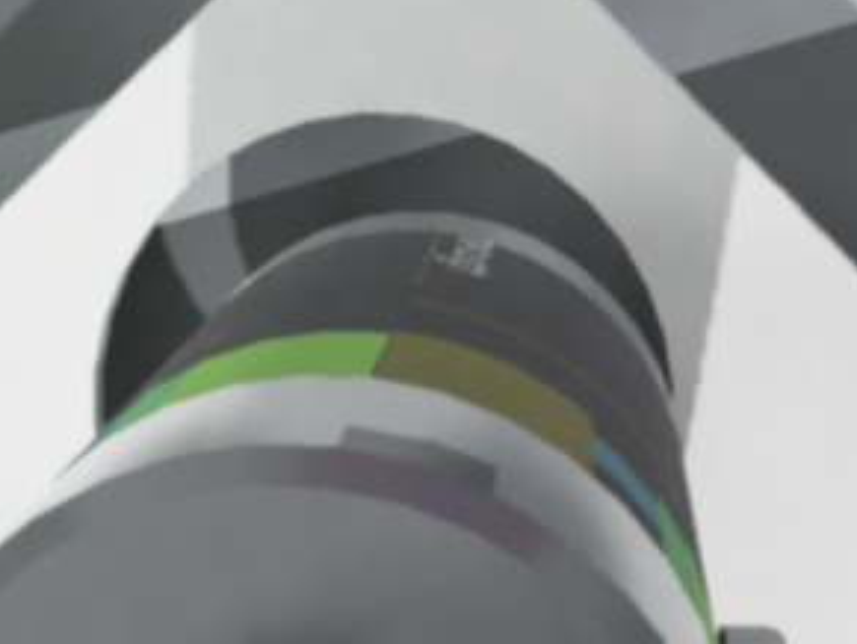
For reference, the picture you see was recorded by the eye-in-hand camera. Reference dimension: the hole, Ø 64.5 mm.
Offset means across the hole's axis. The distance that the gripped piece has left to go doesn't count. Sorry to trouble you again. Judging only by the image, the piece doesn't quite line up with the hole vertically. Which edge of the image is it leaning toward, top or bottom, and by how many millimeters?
Bottom, 6.2 mm
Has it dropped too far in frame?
Yes
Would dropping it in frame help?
No
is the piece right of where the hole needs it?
yes
